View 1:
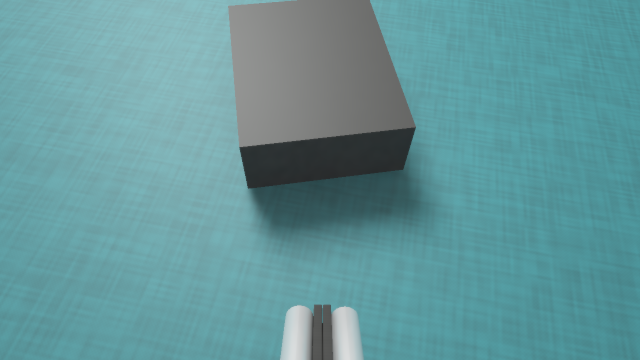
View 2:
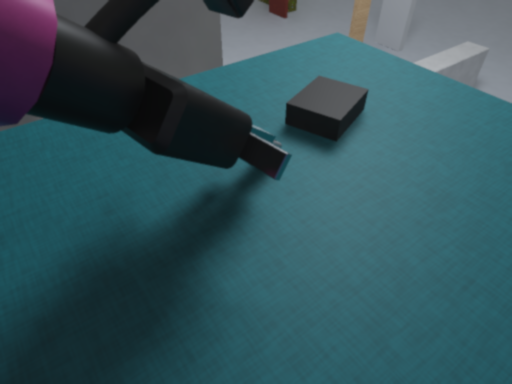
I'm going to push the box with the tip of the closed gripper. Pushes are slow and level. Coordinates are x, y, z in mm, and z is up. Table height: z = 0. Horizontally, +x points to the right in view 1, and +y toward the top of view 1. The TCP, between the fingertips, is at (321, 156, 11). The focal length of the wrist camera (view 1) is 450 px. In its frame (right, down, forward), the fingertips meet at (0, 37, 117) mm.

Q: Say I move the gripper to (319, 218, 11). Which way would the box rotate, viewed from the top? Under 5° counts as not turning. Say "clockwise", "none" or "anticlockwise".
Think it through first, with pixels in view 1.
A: The push goes from (321, 323) to (316, 137).
In view 1, it goes mostly up.
The center of mass is at (312, 84).
The push's line passes through the center of mass.
Pushing up, through the center of mass, slides it with almost no turn.
Answer: none

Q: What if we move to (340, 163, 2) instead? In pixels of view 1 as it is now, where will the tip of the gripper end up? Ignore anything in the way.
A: (388, 305)

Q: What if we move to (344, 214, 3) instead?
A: (389, 160)

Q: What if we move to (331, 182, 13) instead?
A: (359, 229)
